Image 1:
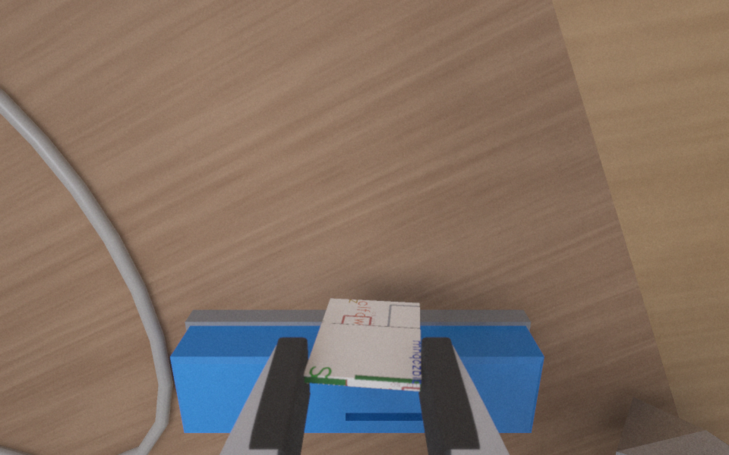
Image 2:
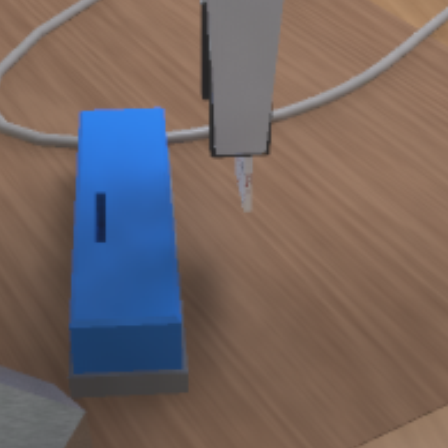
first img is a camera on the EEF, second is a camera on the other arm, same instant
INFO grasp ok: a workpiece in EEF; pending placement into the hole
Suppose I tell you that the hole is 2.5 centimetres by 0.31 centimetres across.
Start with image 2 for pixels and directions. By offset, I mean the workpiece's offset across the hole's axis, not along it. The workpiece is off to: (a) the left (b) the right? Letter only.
b
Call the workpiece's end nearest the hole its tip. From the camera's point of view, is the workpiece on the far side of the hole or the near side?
The far side
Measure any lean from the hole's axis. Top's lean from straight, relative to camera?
6° away from the camera.
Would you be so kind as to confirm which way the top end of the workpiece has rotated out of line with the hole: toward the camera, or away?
Away
